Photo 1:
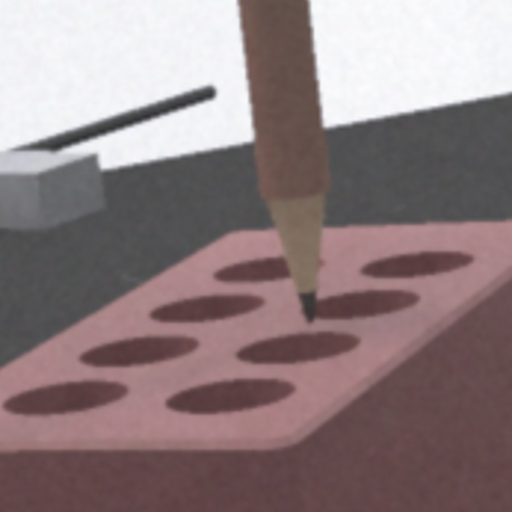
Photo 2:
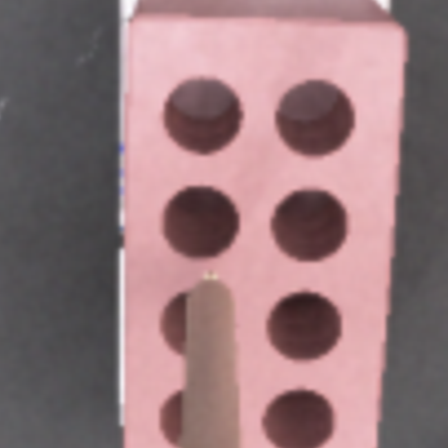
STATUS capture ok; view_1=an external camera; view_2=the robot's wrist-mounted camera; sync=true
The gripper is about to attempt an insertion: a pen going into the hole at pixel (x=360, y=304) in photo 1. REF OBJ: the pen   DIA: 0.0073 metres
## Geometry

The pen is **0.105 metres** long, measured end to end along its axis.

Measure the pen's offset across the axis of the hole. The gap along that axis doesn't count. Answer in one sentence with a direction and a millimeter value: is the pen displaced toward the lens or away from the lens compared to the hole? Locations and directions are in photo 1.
It is displaced 8.1 mm toward the lens.

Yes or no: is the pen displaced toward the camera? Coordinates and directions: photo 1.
Yes

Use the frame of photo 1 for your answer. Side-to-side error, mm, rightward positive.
-5.4 mm

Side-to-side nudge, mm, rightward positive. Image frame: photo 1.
5.4 mm

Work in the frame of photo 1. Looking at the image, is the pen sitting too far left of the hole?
Yes
